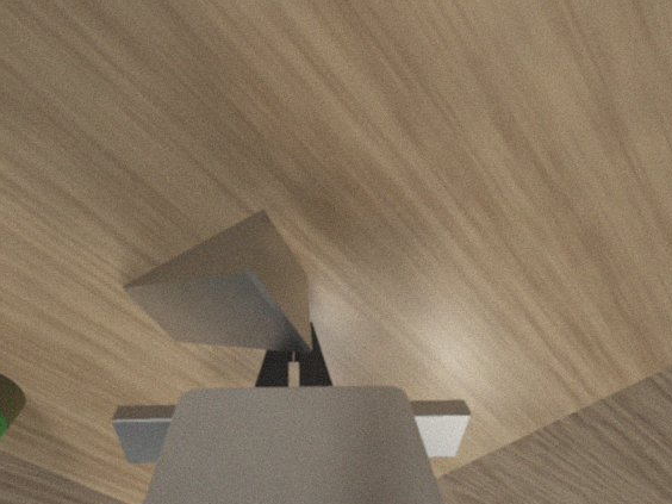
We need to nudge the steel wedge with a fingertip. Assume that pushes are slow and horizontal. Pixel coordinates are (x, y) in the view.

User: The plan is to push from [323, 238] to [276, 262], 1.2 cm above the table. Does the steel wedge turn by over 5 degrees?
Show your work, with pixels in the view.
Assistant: In the view, it goes mostly left.
The center of mass is at [230, 290]. Projected to the push's height, it's at [231, 283].
The push's line passes through the center of mass.
Pushing left, through the center of mass, slides it with almost no turn.
Answer: No
